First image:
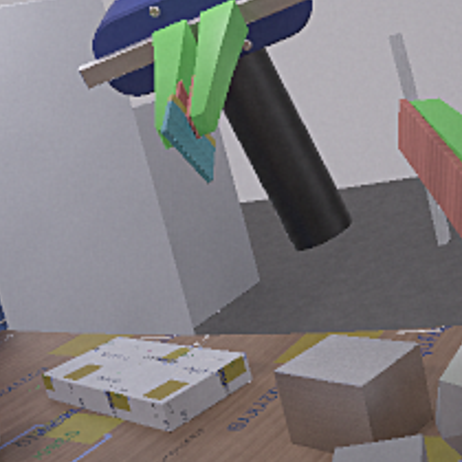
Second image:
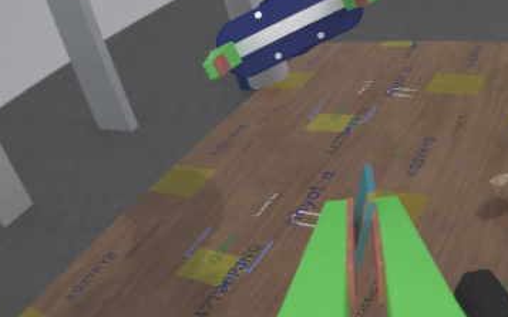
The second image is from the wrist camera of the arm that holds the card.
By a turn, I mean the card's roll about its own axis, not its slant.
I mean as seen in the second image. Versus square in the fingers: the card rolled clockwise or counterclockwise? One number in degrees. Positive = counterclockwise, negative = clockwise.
-16

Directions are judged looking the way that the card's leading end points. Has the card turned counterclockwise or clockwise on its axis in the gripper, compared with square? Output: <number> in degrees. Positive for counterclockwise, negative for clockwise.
-16

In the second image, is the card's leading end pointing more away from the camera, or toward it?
Away
